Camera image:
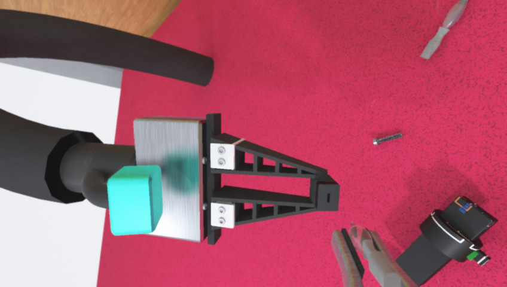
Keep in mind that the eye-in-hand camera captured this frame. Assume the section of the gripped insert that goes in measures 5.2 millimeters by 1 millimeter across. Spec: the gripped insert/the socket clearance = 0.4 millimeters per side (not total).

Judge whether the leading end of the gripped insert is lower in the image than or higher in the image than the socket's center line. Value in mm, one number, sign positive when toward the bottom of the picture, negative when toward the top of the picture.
1
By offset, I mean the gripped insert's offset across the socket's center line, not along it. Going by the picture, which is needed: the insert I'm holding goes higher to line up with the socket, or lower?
higher
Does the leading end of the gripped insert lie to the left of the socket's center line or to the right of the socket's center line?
right
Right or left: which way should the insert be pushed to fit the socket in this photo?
It should be pushed to the left.
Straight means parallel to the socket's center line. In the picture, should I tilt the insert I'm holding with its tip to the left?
Yes
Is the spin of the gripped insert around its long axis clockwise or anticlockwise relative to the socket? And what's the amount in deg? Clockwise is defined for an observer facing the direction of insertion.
Unclear from this view: somewhere between 9° clockwise and 21° anticlockwise. A closer look or another angle would help.
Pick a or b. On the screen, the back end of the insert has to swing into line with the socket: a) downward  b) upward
a
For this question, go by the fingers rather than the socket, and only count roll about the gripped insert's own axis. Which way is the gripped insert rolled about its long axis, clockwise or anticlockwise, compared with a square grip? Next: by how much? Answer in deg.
Hard to tell from this view: probably between 0° and 30° anticlockwise. A closer look or another angle would help.
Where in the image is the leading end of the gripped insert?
(351, 226)
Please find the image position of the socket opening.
(328, 197)
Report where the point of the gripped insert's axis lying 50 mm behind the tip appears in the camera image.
(389, 280)
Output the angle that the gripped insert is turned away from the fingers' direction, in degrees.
25°
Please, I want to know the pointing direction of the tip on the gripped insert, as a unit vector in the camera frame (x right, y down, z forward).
[0.12, -0.03, 0.99]
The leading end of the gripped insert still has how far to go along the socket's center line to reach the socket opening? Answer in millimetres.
35 mm
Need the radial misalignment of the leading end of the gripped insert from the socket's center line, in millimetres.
2 mm
